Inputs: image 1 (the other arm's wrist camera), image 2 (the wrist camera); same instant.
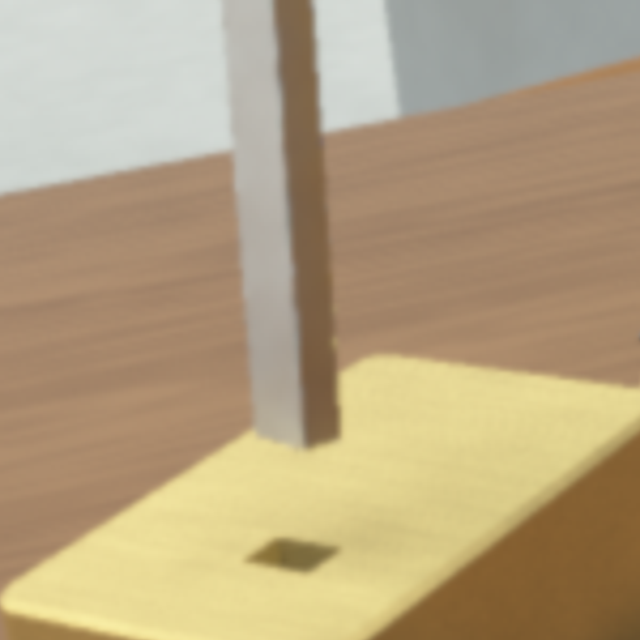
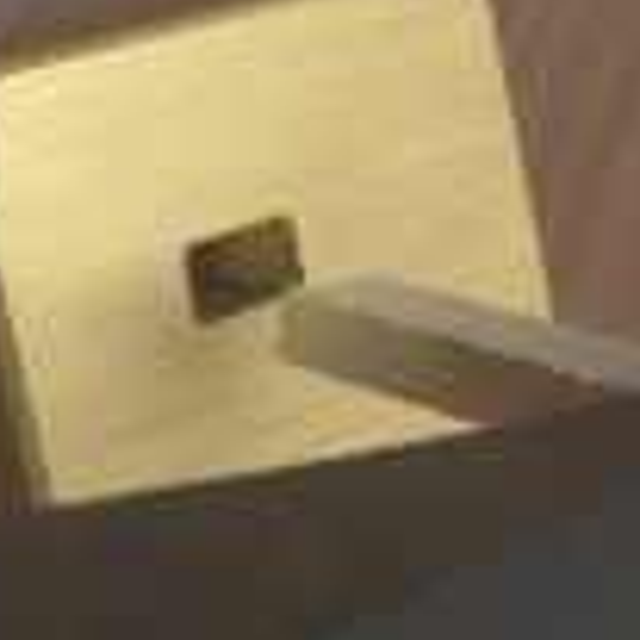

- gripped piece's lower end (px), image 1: [298, 439]
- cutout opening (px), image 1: [292, 554]
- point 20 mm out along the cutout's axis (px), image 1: [261, 371]
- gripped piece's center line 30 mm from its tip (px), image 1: [277, 137]
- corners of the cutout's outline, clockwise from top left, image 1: [240, 561], [277, 536], [345, 548], [308, 574]
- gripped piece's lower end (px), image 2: [327, 316]
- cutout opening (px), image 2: [245, 268]
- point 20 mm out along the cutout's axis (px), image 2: [397, 278]
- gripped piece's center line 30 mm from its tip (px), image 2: [588, 394]
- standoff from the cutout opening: 11.7 mm
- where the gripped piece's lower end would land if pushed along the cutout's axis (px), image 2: [241, 309]
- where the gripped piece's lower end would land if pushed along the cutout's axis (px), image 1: [316, 544]

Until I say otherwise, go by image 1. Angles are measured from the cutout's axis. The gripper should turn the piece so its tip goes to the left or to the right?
So the tip goes to the right.

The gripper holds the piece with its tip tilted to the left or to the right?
The tip is tilted to the left.

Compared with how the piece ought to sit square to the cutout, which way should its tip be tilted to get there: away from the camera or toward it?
Away from the camera

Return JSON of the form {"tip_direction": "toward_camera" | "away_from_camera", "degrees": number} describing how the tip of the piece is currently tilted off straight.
{"tip_direction": "toward_camera", "degrees": 4}

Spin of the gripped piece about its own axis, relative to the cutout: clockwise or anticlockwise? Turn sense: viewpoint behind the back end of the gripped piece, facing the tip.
clockwise

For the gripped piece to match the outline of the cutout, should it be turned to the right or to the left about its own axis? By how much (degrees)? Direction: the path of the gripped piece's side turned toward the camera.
right, 11°

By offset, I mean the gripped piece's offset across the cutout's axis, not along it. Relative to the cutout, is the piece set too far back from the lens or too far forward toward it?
Too far back from the lens, 1.6 mm.

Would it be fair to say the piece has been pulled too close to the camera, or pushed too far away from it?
pushed
